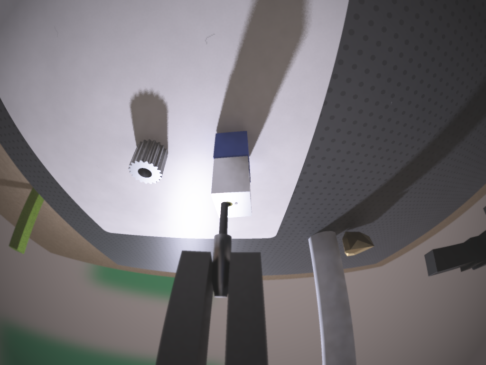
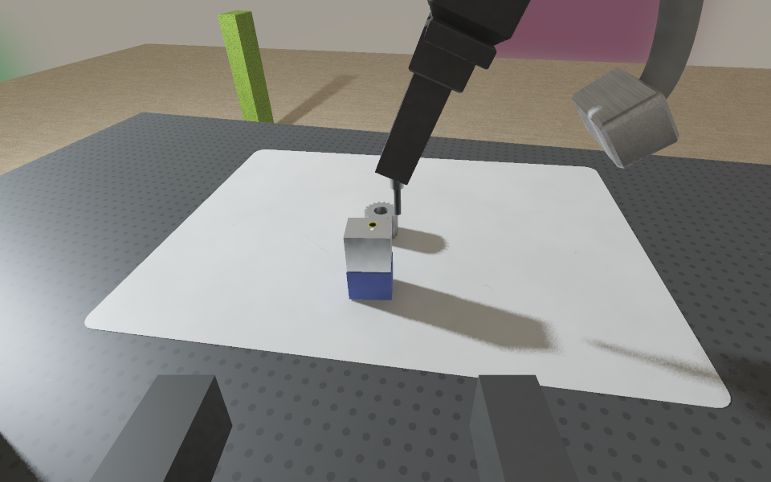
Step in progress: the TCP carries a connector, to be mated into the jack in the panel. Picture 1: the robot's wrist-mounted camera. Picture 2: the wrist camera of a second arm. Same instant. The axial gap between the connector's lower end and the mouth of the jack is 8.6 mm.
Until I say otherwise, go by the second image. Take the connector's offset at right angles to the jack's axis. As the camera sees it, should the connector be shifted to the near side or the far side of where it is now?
the far side
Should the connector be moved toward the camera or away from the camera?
away from the camera
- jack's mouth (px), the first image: [227, 204]
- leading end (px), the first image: [224, 202]
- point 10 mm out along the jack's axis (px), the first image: [227, 219]
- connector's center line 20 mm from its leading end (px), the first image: [222, 241]
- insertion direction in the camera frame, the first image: [-0.02, -0.79, 0.61]
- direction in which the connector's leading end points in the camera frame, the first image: [0.00, -0.81, 0.58]
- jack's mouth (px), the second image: [372, 224]
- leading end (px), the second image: [397, 214]
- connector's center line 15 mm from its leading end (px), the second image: [397, 191]
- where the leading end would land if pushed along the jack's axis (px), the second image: [397, 226]
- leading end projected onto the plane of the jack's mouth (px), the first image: [225, 188]
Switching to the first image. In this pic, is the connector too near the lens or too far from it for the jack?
Too near
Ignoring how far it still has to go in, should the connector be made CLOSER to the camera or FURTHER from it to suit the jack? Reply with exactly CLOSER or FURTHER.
FURTHER
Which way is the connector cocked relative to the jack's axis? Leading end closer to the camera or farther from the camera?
closer
